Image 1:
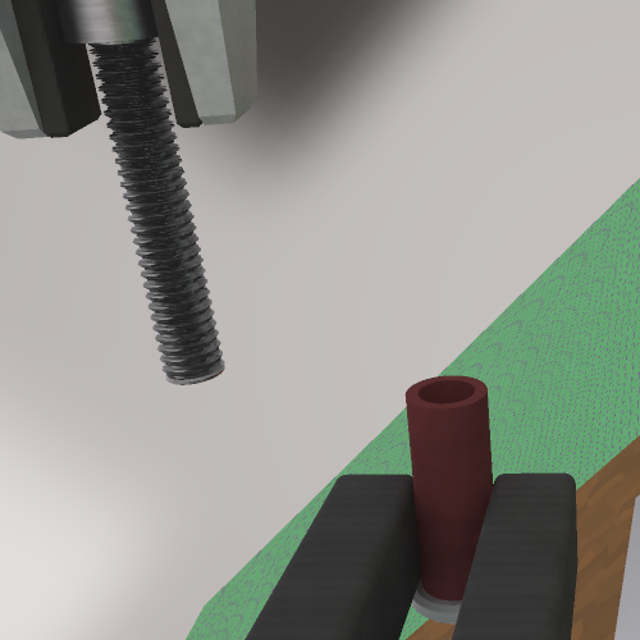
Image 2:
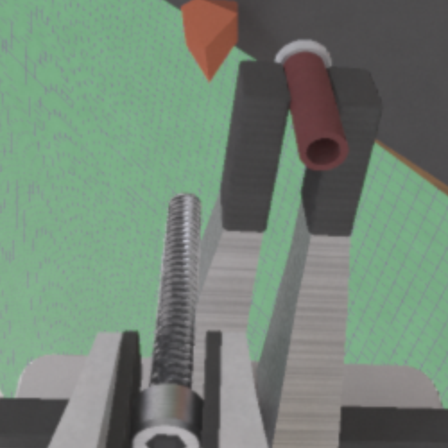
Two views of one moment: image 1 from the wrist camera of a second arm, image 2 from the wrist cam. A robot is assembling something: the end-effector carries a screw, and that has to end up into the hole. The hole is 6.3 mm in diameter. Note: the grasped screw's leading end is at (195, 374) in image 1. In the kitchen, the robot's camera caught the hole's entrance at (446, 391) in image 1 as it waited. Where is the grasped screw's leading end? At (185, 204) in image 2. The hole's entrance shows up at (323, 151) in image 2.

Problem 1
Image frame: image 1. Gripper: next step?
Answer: Tilt the screw's back end 2.8 degrees right, pivoting on its tip. Shift the screw 25.3 mm right and 1.0 mm to the far side. Then slide it straight in.
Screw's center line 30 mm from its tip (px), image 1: (130, 77)
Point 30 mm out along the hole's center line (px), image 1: (426, 123)
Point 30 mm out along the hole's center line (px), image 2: (359, 303)
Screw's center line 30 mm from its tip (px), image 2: (171, 377)
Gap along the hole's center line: 5.9 mm
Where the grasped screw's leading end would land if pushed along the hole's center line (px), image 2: (185, 178)
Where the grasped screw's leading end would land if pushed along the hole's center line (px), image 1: (204, 426)
